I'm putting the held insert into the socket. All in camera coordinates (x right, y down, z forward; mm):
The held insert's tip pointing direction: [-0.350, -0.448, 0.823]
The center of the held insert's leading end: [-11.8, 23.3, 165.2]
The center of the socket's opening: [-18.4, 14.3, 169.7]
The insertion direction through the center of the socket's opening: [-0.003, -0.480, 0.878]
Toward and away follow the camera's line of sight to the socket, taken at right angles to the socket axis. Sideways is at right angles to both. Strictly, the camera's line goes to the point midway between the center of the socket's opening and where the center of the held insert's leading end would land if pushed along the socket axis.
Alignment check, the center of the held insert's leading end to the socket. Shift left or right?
left
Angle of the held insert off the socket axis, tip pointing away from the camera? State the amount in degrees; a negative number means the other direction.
3
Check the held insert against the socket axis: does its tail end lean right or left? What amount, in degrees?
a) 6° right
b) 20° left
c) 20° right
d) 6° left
c
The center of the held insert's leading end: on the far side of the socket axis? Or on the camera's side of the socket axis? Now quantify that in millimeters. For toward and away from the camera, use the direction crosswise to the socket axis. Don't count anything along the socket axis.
4.7 mm to the far side
